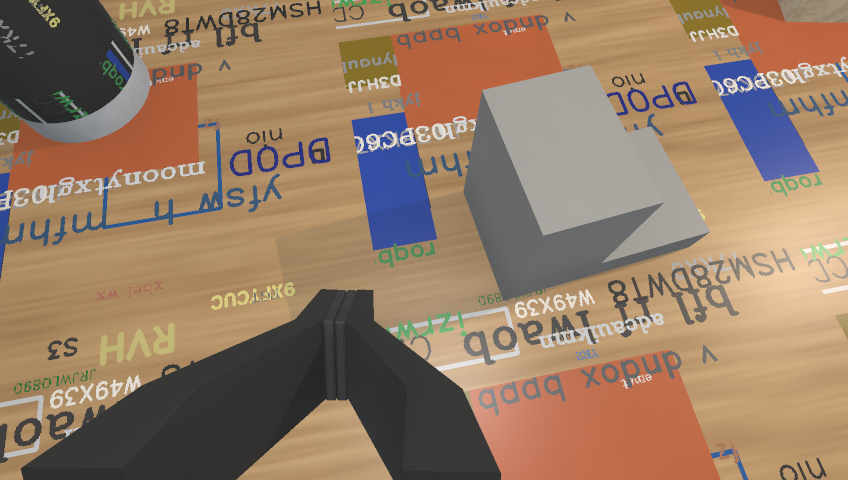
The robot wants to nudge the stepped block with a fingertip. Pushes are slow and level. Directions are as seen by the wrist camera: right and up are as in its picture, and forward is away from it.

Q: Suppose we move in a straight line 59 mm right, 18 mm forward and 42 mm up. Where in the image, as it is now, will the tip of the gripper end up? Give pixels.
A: (548, 176)

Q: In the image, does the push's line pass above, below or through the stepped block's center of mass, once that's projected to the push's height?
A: Through it

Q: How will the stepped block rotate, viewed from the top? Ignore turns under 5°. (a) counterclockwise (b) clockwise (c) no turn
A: c

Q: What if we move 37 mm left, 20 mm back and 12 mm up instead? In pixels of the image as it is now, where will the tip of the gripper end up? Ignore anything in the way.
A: (172, 289)

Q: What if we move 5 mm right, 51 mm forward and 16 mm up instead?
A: (382, 259)

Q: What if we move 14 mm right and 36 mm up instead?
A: (401, 190)

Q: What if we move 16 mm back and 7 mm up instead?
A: (337, 307)

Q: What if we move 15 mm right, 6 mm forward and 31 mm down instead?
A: (403, 430)

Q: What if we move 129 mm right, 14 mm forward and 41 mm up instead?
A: (787, 178)
